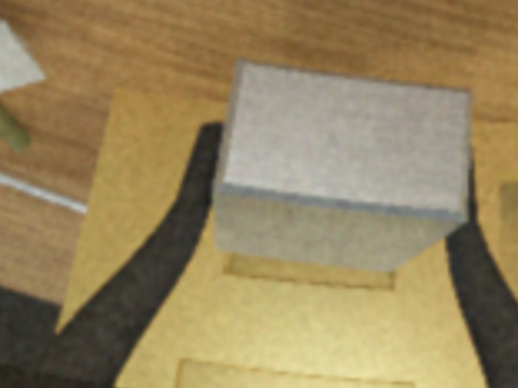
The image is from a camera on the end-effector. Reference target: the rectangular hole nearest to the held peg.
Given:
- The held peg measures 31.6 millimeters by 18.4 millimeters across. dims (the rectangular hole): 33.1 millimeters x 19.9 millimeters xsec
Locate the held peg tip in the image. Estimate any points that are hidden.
(309, 215)
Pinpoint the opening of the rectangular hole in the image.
(313, 234)
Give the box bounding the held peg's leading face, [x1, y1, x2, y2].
[222, 163, 391, 266]
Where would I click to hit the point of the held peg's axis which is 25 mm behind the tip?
(324, 187)
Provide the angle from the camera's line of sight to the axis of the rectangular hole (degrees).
15
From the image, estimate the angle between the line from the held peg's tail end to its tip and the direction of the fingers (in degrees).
57
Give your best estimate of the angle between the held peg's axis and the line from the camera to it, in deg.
12
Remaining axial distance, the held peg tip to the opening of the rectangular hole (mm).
Can't tell exactly at this size: about 17 to 37 mm. A closer look would help.
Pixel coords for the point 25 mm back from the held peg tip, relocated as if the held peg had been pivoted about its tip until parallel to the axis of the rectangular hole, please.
(304, 171)
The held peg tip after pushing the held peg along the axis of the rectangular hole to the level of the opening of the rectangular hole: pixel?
(312, 244)
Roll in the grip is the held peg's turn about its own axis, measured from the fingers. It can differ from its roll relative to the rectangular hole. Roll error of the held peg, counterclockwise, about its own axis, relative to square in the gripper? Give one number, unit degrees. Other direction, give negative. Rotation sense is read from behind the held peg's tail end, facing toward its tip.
-2
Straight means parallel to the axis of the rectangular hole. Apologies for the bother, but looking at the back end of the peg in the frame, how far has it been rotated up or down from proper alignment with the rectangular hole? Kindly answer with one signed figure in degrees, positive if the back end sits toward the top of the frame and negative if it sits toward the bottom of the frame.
-6°
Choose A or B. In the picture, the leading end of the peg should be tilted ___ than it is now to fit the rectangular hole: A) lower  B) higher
A
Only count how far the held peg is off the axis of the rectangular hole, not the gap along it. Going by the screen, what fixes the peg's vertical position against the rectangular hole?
Bring it higher
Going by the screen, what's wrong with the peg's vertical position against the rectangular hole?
It's low
